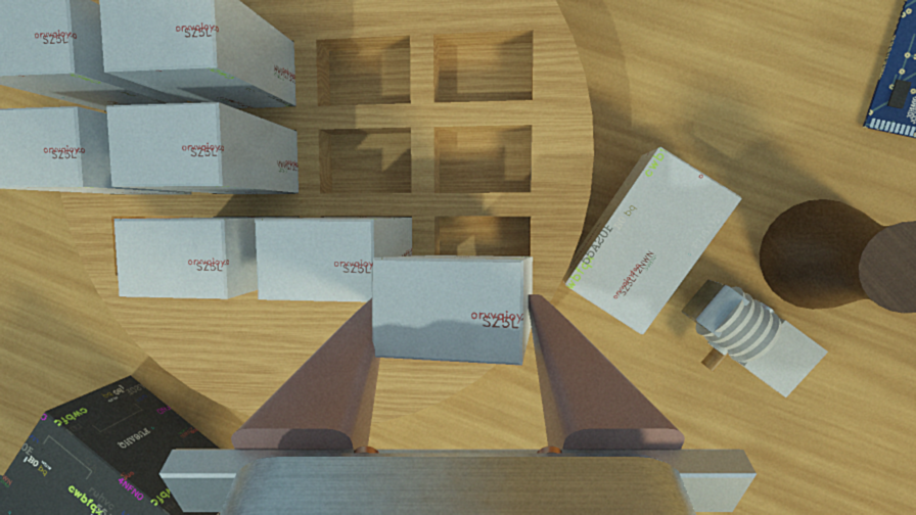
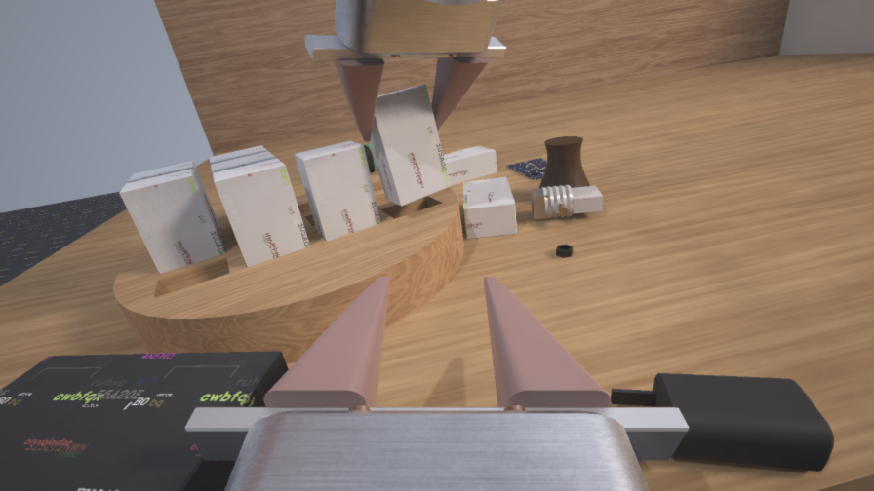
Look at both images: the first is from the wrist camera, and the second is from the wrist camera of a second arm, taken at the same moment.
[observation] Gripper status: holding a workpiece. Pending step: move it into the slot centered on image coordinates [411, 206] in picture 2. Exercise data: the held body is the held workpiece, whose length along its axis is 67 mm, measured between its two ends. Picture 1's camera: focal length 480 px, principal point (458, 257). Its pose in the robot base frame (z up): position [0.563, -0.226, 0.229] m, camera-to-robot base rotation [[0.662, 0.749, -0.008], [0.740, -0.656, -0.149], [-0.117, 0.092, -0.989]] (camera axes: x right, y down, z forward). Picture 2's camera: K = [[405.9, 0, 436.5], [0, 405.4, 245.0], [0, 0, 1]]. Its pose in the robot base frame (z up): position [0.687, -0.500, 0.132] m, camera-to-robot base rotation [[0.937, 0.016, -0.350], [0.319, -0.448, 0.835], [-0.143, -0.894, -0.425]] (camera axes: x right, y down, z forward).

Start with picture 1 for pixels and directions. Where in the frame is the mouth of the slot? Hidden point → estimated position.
(481, 248)
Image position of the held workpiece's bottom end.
(481, 289)
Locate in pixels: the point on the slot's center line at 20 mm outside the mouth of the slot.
(478, 253)
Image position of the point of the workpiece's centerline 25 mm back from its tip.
(471, 295)
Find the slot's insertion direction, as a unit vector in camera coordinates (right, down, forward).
[0.12, -0.09, 0.99]
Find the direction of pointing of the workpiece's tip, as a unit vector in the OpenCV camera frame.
[0.18, -0.01, 0.98]
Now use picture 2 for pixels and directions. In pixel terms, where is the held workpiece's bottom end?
(418, 194)
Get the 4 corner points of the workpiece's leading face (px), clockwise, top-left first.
(388, 200), (433, 183), (449, 187), (402, 206)
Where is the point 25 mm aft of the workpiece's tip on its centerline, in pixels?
(408, 158)
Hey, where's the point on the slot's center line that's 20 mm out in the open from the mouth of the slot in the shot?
(406, 180)
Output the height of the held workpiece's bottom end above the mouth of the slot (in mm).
12.4
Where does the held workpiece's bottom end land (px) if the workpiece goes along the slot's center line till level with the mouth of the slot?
(421, 210)
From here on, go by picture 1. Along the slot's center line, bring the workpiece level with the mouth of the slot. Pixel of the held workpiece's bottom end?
(483, 284)
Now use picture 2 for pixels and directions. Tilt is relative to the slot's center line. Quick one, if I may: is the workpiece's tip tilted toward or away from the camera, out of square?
Toward
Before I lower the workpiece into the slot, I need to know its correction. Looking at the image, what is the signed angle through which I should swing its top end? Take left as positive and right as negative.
-5.4°
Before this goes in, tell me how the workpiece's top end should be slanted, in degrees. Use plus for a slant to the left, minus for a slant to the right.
-5.4°
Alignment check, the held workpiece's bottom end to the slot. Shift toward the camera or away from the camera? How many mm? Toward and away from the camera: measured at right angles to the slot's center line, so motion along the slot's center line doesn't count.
13.0 mm away
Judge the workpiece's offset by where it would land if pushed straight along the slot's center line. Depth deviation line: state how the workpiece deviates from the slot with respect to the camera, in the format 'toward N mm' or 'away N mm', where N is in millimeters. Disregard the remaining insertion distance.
toward 13.0 mm
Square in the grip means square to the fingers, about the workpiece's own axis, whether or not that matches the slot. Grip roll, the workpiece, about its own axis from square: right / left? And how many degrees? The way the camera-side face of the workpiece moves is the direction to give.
0.7° left
